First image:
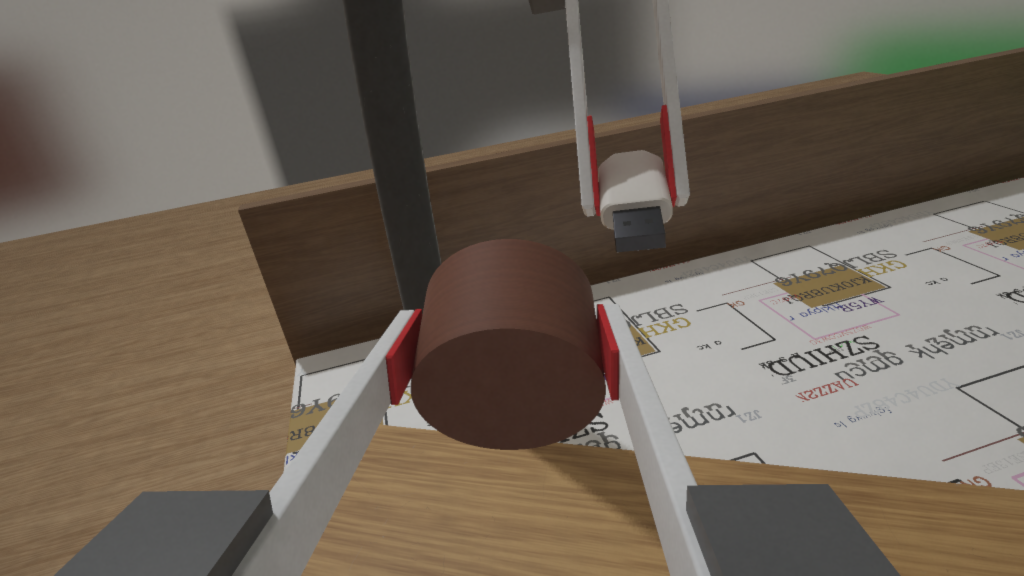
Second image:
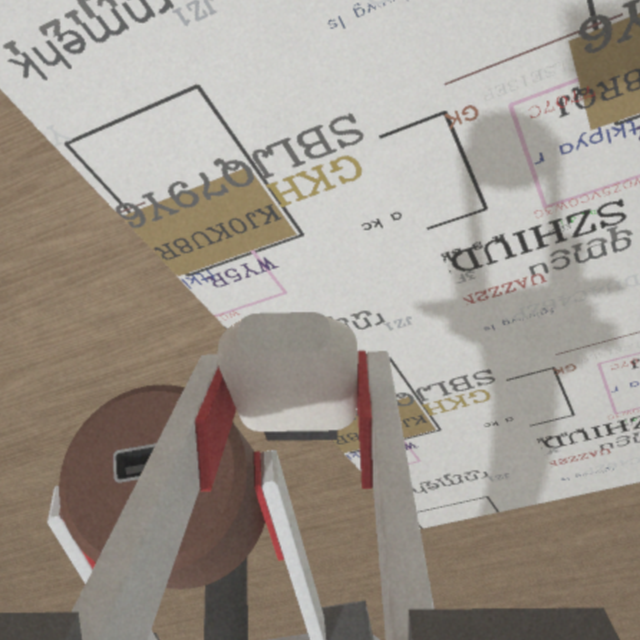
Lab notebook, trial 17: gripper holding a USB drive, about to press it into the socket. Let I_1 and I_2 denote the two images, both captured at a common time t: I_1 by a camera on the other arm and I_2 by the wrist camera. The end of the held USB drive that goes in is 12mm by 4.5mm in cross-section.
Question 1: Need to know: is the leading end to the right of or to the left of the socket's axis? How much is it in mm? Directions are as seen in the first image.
Right, 32 mm
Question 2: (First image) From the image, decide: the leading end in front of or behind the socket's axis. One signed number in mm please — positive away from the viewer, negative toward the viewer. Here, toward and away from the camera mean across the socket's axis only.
0
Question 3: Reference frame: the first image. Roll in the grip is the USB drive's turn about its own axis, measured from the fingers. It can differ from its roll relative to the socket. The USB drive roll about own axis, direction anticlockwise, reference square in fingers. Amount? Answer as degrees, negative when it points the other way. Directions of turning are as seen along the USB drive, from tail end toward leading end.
0
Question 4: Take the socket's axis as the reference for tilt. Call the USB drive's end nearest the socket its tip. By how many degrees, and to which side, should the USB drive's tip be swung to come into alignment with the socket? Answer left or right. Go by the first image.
4 degrees, right
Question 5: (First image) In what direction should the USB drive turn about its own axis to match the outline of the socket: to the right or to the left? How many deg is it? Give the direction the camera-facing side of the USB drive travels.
Right, 8°
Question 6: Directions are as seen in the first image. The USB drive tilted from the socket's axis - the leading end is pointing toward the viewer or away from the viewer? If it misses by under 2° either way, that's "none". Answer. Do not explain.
none
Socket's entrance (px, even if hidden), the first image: (510, 306)
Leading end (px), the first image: (640, 243)
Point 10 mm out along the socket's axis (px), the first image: (511, 277)
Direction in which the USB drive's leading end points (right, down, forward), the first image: [-0.09, 0.66, -0.75]
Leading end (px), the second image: (302, 428)
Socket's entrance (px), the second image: (148, 461)
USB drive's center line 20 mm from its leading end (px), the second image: (294, 387)
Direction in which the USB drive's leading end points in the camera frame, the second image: [0.05, 0.40, 0.92]
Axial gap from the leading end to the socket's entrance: 17 mm
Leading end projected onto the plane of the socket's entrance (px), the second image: (314, 452)
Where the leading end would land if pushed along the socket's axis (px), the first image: (652, 289)
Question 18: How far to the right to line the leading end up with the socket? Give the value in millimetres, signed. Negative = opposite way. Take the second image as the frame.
-32
